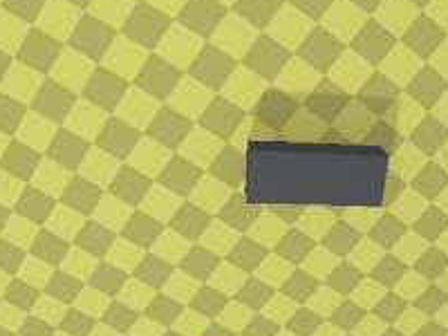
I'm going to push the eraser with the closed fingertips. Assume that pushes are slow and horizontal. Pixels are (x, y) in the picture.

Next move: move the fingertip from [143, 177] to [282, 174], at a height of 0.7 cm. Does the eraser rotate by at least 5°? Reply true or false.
false

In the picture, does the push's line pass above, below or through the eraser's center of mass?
Through it

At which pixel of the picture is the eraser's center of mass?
[315, 173]
